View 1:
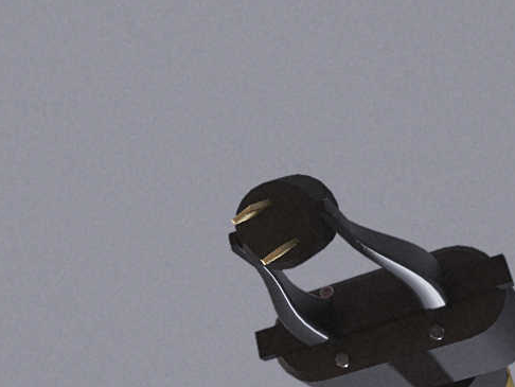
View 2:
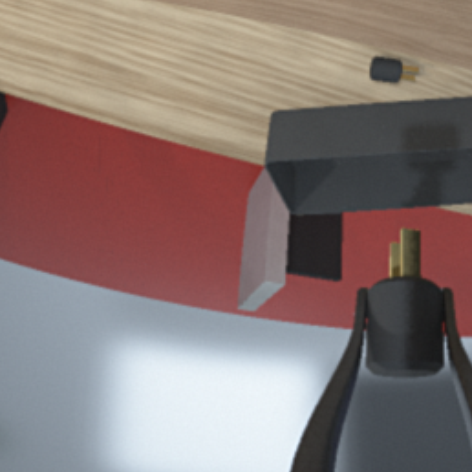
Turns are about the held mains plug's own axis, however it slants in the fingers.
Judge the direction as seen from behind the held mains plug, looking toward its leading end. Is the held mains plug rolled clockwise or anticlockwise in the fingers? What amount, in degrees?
clockwise, 17°
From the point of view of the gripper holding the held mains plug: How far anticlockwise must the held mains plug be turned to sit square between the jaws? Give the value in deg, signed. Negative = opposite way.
+17
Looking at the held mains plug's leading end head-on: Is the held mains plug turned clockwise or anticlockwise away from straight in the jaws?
anticlockwise
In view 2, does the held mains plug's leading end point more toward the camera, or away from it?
away
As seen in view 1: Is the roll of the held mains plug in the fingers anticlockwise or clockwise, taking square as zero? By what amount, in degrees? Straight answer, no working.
anticlockwise, 17°
